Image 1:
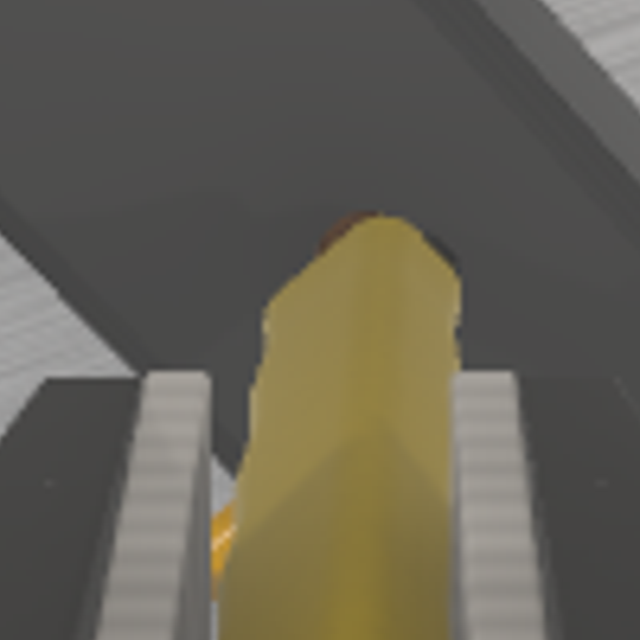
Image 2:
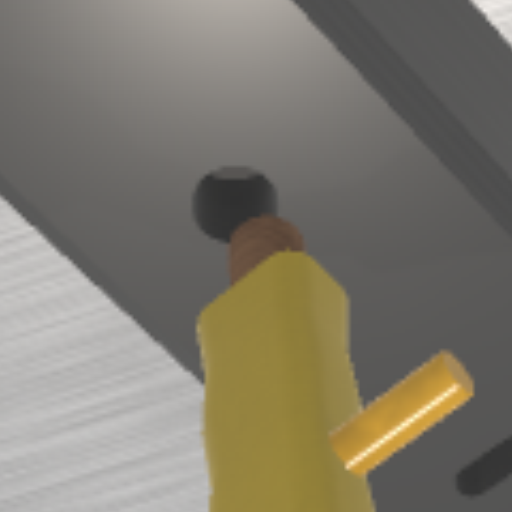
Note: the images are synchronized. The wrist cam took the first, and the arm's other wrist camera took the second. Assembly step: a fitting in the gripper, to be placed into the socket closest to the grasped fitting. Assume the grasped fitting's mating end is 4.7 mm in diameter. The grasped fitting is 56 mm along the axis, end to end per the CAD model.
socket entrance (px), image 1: [407, 285]
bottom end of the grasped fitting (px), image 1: [367, 259]
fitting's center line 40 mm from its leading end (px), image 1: [337, 577]
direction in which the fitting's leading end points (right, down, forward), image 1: [0.03, -0.34, 0.94]
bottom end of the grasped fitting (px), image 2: [266, 248]
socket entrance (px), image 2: [235, 205]
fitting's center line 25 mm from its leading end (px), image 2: [287, 487]
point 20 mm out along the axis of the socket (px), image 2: [238, 391]
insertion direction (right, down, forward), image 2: [0.00, -0.68, 0.74]
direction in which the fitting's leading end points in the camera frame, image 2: [-0.03, -0.66, 0.75]
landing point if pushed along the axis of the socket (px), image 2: [265, 231]
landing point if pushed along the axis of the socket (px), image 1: [367, 247]
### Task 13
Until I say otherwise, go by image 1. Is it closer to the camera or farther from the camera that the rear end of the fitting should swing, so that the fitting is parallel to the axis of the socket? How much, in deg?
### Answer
closer, 1 deg
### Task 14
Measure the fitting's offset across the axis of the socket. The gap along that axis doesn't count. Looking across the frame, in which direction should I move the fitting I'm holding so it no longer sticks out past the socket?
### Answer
To the right.
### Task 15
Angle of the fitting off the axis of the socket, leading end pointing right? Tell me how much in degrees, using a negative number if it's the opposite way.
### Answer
1
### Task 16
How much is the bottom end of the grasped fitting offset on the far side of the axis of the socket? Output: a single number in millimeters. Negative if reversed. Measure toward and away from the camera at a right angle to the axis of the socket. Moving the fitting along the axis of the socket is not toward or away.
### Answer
-1.9
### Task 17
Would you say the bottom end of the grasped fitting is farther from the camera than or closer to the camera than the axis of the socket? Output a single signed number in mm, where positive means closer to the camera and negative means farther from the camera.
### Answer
1.9
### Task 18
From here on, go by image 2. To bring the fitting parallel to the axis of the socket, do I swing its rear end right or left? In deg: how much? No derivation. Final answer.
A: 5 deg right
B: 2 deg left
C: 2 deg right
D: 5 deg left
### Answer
B
